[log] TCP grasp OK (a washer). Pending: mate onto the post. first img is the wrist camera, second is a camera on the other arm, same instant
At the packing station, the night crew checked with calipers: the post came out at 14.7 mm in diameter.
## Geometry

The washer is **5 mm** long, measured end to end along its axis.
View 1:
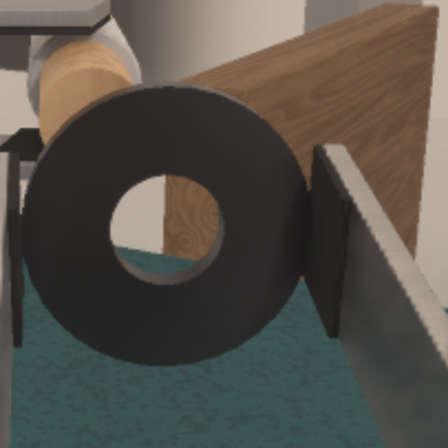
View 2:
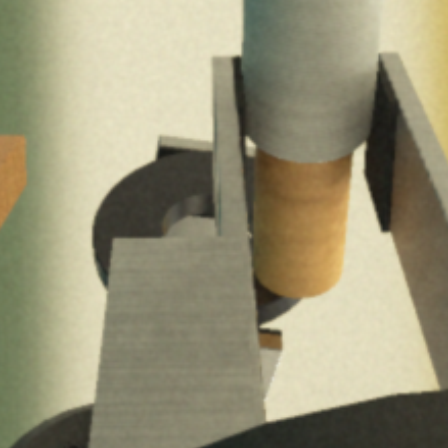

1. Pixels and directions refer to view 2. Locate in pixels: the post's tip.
[297, 264]

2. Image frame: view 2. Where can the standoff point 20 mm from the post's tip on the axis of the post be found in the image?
[293, 343]

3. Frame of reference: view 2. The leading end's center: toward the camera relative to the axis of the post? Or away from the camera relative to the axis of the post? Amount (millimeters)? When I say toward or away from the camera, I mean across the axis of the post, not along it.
9 mm away

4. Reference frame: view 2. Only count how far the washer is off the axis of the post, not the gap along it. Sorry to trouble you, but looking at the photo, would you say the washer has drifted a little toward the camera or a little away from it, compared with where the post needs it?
away

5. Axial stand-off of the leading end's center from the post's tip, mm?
1 mm

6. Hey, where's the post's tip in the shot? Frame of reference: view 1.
[91, 120]

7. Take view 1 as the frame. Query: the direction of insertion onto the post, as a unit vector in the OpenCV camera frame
[-0.02, -0.24, 0.97]

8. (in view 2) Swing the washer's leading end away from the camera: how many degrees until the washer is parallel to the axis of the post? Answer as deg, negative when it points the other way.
+0.2

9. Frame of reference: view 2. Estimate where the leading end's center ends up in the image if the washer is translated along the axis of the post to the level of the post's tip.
[207, 223]

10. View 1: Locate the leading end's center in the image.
[163, 221]

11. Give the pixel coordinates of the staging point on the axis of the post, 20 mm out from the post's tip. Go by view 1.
[98, 152]

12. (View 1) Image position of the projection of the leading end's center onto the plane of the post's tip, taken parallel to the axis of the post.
[163, 220]

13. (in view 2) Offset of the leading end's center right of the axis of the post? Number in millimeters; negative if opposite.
-15

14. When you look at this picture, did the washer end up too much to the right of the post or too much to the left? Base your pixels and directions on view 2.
left

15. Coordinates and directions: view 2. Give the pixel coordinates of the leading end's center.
[207, 225]

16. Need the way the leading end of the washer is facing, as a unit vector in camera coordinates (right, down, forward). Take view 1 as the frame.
[-0.02, -0.24, 0.97]

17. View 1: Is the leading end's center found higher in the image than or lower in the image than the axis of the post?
Lower
